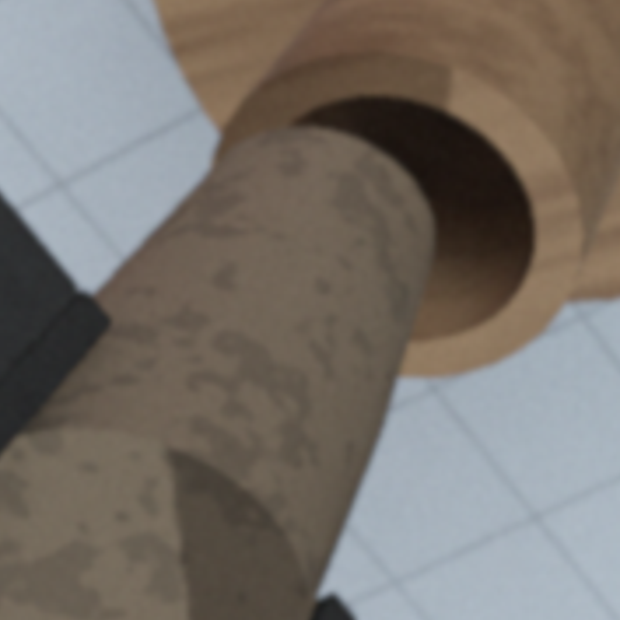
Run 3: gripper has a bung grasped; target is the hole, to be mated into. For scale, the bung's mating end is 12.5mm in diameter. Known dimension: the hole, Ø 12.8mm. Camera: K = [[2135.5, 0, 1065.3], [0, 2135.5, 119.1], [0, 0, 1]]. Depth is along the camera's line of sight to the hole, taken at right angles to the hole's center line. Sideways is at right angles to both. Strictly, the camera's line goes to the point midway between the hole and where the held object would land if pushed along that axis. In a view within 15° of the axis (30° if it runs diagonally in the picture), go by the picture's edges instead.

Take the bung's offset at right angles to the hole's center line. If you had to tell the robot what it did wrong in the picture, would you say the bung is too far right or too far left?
I'd say it's too far left.
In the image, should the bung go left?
No
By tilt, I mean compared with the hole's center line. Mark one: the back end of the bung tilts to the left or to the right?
right
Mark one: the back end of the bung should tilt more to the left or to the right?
left
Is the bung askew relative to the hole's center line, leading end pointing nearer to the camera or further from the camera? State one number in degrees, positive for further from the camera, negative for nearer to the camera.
-2.6
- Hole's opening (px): (395, 221)
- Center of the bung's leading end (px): (319, 226)
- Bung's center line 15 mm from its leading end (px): (201, 433)
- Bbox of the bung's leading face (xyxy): [202, 127, 434, 320]
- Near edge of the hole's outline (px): (461, 118)
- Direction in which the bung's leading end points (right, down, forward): [0.00, -0.49, 0.87]
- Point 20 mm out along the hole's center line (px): (241, 479)
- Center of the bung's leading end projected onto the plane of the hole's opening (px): (330, 209)
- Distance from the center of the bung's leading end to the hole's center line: 3 mm
